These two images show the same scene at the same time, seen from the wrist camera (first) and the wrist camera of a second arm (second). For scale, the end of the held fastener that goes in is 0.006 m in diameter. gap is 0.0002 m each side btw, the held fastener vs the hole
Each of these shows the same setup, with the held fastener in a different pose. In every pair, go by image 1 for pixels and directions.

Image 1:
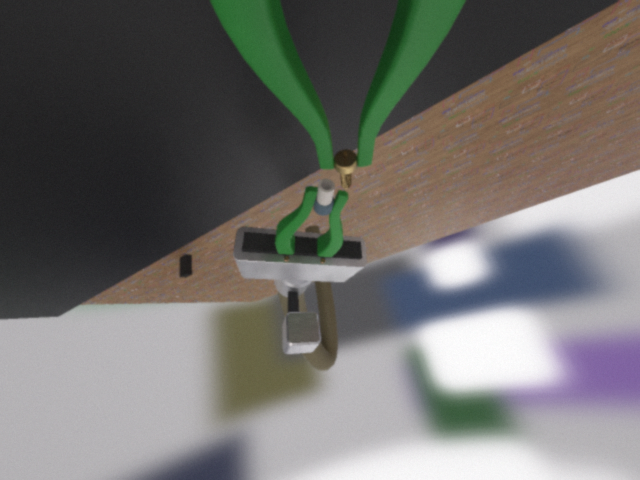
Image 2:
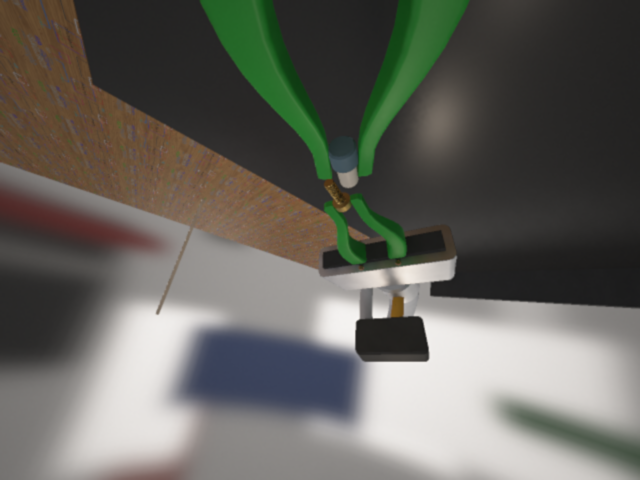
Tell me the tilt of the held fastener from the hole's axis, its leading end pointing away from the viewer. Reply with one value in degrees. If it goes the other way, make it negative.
9
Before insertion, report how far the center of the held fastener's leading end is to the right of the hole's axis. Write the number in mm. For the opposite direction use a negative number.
10.8
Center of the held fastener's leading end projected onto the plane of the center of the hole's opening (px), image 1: (346, 185)
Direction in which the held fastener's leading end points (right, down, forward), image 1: [0.10, 0.30, 0.95]

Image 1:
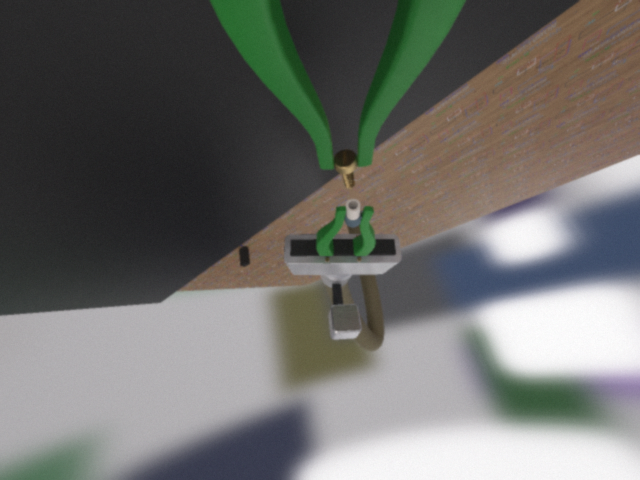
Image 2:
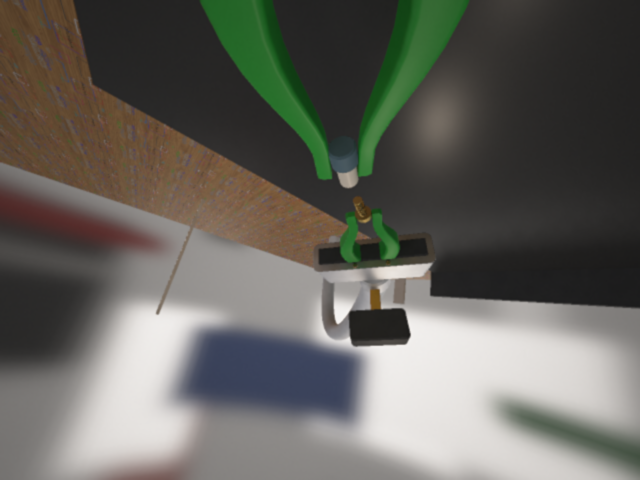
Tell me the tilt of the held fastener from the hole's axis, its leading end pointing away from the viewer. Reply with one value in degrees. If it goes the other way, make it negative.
1
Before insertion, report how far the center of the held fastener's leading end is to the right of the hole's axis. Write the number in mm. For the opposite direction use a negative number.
-2.0
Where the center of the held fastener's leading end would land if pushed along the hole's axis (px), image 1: (350, 204)
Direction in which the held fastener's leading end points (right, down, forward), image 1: [0.20, 0.31, 0.93]

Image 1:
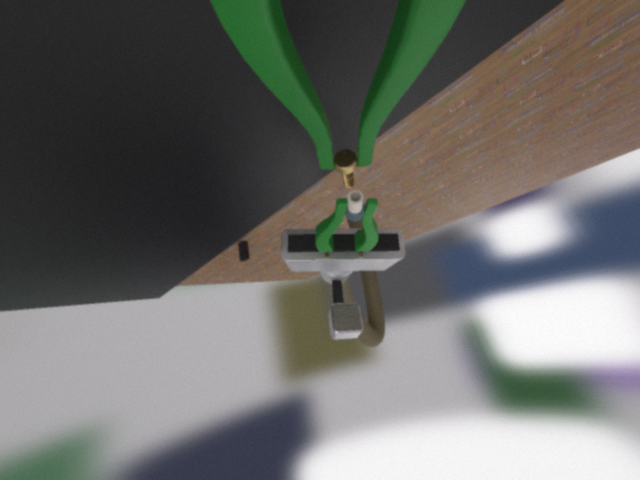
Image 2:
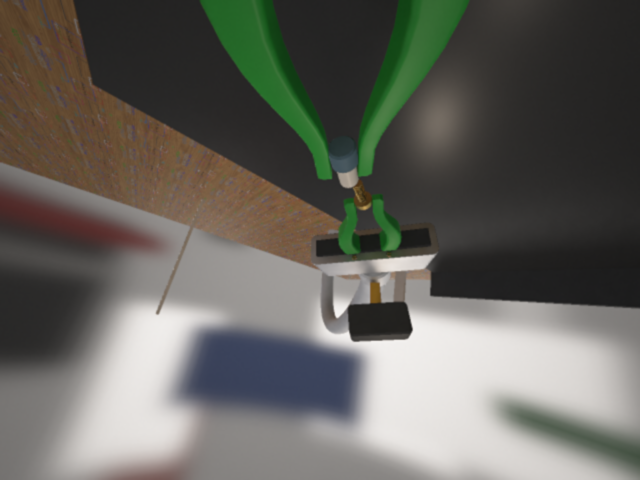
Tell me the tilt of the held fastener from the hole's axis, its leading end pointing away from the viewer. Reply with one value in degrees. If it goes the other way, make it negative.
1
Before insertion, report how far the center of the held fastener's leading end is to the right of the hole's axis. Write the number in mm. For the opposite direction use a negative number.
-3.7
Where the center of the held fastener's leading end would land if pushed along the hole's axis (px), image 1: (349, 192)
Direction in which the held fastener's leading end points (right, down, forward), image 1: [0.19, 0.29, 0.94]

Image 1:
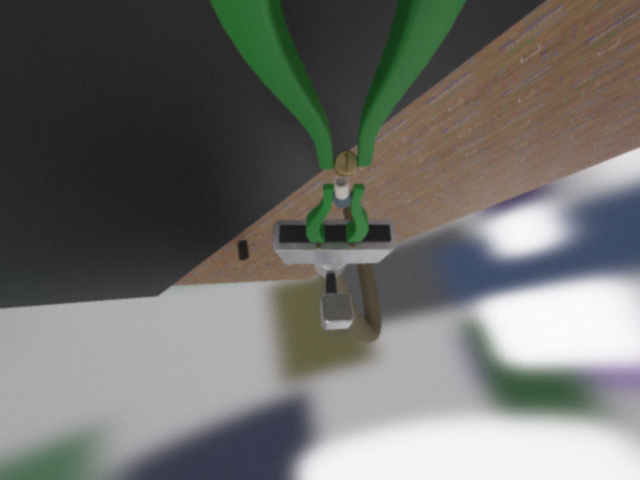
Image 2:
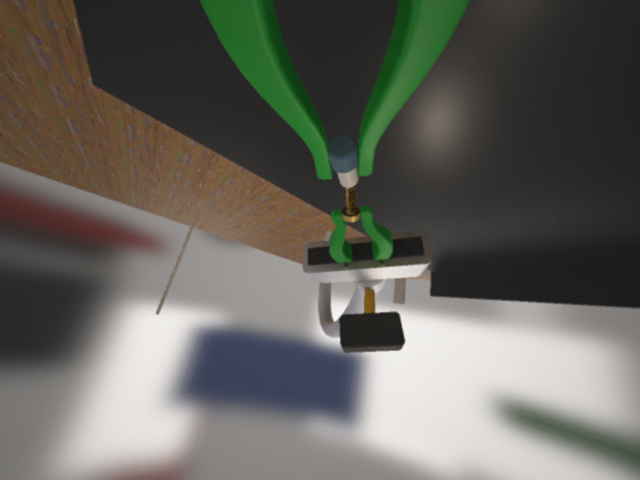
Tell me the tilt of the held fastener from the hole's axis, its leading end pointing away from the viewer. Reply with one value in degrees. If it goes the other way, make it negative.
25
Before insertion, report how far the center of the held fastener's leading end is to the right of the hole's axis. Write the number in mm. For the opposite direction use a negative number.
0.0
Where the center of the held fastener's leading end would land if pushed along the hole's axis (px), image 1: (341, 179)
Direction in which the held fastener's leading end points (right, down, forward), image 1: [-0.07, -0.11, 0.99]

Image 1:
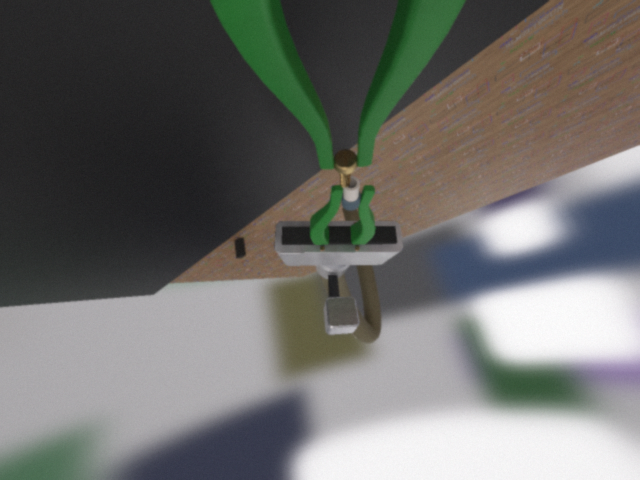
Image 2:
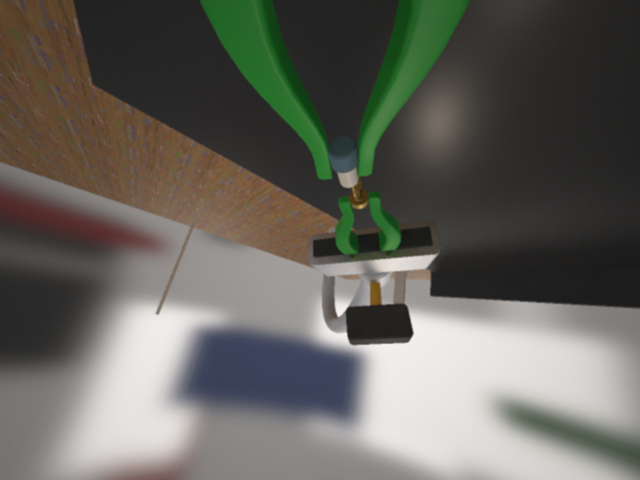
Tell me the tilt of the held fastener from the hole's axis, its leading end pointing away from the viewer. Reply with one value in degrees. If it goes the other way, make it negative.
1
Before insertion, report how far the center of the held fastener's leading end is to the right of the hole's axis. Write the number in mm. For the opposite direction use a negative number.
-3.6
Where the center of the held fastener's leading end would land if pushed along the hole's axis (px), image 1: (345, 183)
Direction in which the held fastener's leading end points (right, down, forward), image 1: [0.06, 0.27, 0.96]

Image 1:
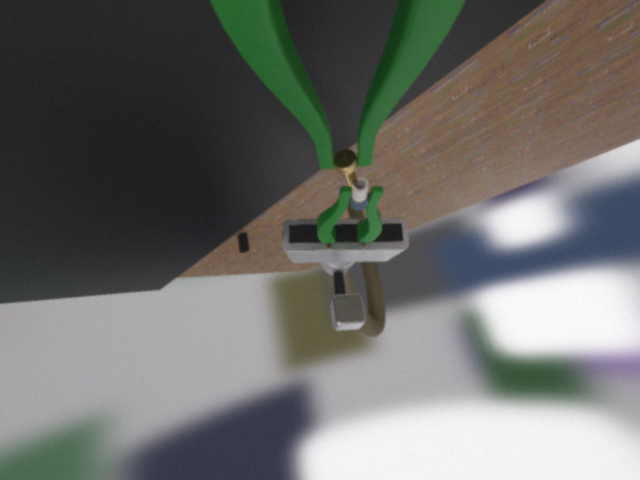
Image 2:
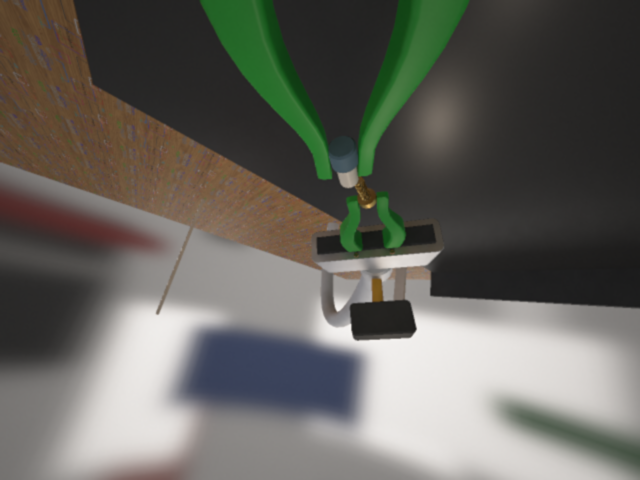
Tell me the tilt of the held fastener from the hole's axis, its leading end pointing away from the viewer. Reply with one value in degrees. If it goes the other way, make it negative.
2
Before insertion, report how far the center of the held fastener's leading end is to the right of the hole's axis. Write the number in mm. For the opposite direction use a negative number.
-4.4
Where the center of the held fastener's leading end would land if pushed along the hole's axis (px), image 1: (352, 184)
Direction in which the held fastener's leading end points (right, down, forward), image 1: [0.27, 0.24, 0.93]
